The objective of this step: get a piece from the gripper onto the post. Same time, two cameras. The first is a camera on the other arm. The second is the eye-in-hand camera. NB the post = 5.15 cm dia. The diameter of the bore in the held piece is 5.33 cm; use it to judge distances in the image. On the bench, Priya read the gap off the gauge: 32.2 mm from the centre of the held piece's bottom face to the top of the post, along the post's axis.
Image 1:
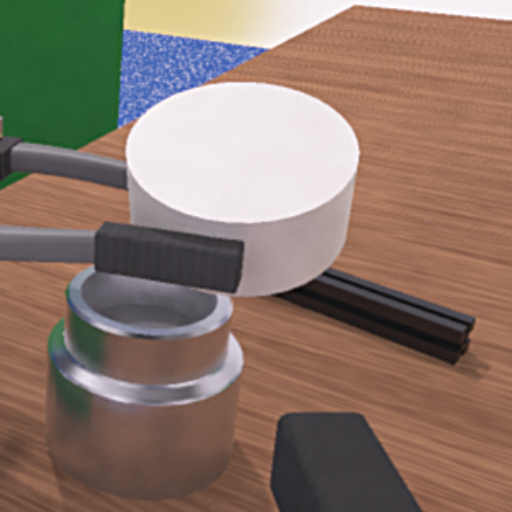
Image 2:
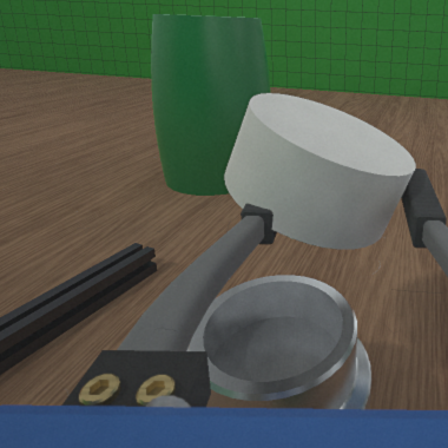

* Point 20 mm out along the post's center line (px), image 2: (273, 267)
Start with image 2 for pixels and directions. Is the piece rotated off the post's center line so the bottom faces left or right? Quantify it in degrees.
20 degrees left
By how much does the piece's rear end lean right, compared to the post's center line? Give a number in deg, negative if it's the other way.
20
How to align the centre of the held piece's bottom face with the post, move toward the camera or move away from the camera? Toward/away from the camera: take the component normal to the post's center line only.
Toward
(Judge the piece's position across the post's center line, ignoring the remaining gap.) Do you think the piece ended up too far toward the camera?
No
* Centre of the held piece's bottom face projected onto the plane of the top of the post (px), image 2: (308, 275)
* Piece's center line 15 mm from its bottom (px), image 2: (323, 158)
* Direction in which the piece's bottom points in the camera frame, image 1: [0.13, 0.74, 0.66]
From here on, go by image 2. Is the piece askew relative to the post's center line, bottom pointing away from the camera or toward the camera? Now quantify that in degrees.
4 degrees away
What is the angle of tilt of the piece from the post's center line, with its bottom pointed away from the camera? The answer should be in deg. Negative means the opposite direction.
4
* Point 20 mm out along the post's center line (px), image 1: (153, 234)
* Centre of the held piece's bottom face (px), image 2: (308, 196)
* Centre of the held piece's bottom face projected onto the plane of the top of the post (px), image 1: (223, 320)
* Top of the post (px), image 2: (275, 323)
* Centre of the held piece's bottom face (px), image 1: (236, 219)
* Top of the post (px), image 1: (148, 293)
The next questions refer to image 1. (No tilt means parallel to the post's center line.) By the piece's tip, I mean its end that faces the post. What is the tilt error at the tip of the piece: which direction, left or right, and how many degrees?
Right, 4°
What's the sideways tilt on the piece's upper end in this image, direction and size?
Left, 4°
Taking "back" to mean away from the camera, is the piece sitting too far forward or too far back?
too far forward
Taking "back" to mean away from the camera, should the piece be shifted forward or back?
back
